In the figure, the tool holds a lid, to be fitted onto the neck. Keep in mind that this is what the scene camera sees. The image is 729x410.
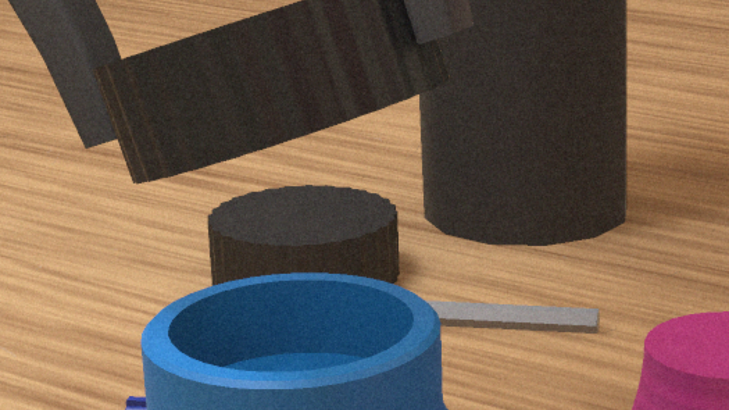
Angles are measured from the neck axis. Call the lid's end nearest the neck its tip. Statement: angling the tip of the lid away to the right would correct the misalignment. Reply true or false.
false
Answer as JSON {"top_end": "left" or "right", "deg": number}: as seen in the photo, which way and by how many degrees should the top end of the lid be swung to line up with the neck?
{"top_end": "right", "deg": 16}
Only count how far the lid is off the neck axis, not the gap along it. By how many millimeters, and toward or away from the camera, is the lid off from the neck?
4.5 mm away from the camera.
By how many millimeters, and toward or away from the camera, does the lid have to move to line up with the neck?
4.5 mm toward the camera.
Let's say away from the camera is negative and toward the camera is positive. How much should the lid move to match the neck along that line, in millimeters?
+4.5 mm
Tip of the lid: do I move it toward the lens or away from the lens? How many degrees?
Away from the lens, 13°
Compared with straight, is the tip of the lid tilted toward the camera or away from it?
The tip is tilted 13° toward the camera.
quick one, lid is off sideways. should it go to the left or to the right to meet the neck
to the left
